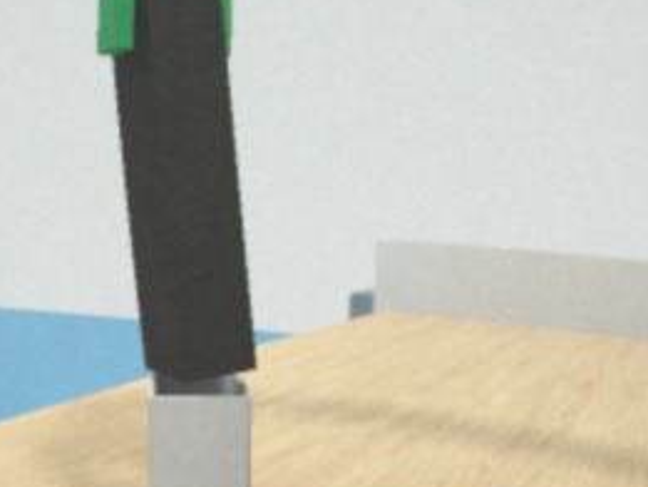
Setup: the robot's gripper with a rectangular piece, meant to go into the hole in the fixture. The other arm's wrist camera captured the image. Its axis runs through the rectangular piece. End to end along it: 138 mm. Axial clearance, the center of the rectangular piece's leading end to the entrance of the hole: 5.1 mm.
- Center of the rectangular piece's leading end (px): x=199, y=369
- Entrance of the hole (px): x=197, y=382
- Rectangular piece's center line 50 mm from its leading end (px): x=184, y=230
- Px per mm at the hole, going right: 2.8
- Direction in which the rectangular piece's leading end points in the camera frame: [0.09, 0.96, 0.25]
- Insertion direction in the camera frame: [-0.03, 0.97, 0.25]
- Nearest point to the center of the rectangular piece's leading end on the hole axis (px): x=197, y=368
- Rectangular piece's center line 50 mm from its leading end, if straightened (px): x=201, y=229
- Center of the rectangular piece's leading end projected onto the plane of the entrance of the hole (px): x=199, y=383

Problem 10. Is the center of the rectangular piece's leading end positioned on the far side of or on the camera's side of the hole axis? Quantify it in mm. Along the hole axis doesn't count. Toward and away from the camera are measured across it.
Can't tell exactly from this view: somewhere between 10.0 mm to the camera's side and 9.0 mm to the far side. I'd look again from closer, or from another side.

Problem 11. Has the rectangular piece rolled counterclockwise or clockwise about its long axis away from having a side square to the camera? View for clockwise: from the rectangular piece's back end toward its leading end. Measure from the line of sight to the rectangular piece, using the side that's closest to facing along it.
Counterclockwise

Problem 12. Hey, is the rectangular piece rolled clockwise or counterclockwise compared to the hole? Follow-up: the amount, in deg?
Counterclockwise, 21°

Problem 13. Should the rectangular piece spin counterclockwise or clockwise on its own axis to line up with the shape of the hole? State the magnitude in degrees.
Clockwise, 21°

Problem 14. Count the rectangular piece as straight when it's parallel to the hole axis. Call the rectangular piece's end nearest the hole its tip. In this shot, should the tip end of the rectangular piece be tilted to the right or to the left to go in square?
It should be tilted to the left.
